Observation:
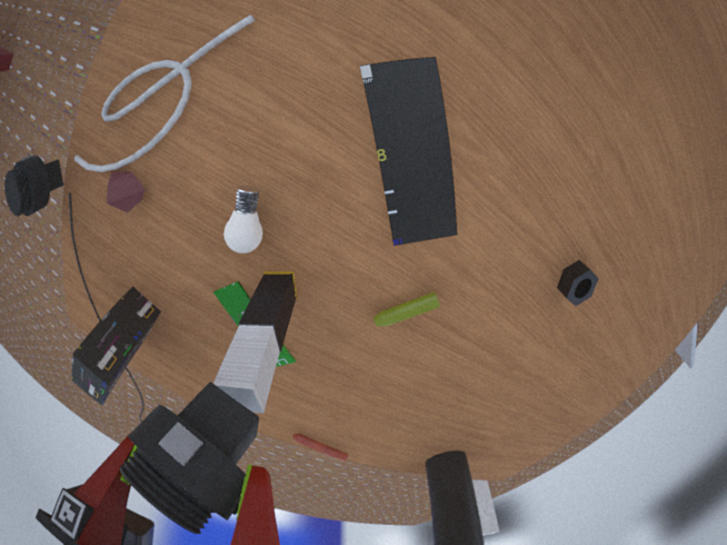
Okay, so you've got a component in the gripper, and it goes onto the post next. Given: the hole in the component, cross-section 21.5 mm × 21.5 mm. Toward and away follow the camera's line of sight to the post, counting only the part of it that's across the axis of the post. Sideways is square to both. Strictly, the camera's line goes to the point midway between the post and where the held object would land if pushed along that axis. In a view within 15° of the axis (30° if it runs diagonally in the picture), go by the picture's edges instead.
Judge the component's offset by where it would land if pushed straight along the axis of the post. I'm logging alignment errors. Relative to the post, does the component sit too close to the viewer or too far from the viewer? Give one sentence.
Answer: It sits too close to the viewer.
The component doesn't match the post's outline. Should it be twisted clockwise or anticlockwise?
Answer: anticlockwise
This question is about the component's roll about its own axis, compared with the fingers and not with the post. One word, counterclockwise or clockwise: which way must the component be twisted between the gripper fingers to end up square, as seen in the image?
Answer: counterclockwise
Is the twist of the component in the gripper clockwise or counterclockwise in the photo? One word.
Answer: clockwise
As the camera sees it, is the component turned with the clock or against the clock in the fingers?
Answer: with
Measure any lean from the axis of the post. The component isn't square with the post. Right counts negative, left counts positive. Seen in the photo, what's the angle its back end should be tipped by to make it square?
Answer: -19.7°
